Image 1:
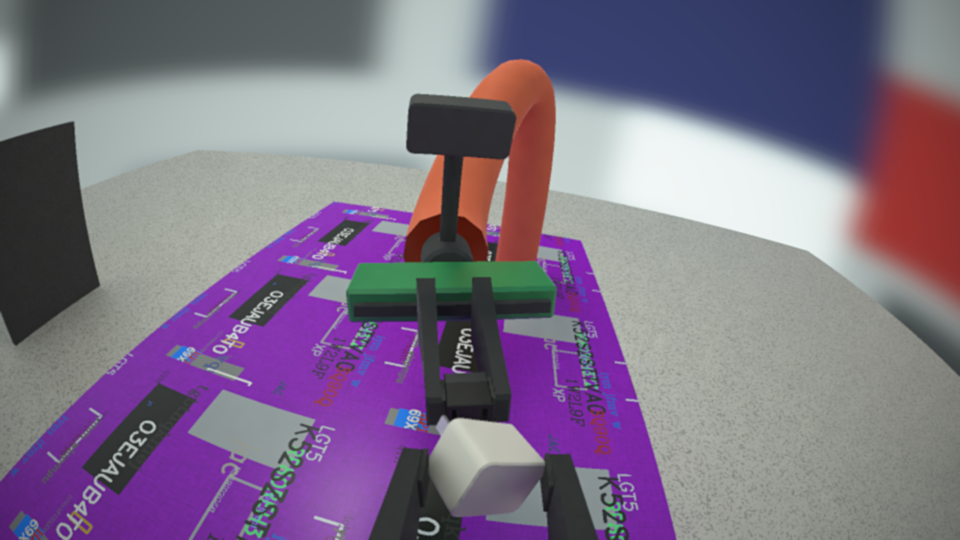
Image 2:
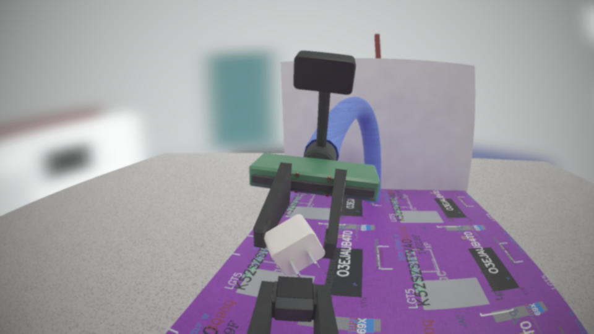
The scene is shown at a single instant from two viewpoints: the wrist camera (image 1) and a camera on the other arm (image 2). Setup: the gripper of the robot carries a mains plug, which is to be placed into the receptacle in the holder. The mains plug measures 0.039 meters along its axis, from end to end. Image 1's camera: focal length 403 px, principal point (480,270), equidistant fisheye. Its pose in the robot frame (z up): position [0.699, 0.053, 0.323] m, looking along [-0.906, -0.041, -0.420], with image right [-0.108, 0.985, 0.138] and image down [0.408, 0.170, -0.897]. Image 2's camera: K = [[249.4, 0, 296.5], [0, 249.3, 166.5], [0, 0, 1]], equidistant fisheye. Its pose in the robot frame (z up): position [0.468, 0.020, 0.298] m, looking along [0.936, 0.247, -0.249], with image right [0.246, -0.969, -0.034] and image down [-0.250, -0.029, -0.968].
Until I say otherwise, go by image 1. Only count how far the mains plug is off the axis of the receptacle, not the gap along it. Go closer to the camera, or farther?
Farther.
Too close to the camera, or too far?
Too close.
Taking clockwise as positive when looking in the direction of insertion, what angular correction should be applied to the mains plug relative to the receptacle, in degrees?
-29°
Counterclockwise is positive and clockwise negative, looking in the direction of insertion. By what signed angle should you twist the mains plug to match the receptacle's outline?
+29°
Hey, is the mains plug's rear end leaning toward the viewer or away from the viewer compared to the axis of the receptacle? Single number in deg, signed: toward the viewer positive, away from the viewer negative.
-3
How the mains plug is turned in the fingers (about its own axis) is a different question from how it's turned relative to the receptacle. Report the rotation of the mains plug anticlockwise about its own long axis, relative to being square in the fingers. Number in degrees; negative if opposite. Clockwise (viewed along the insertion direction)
-29
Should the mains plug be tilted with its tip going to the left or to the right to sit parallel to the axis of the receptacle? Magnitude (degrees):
right, 20°
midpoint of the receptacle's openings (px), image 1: (469,415)
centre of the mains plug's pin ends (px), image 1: (453,422)
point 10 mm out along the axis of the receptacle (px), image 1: (472,431)
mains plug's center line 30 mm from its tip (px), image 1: (488,473)
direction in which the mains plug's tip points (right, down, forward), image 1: [-0.46, -0.33, 0.82]
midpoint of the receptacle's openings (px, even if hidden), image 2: (294,283)
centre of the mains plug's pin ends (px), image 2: (308,271)
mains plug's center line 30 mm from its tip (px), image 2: (292,243)
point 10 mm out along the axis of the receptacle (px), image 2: (295,272)
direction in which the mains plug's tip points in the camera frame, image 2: [0.33, 0.33, -0.88]
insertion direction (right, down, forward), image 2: [-0.02, 0.34, -0.94]
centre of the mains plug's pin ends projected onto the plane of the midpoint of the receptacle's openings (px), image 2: (308,280)
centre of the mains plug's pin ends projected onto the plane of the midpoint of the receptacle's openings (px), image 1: (451,410)
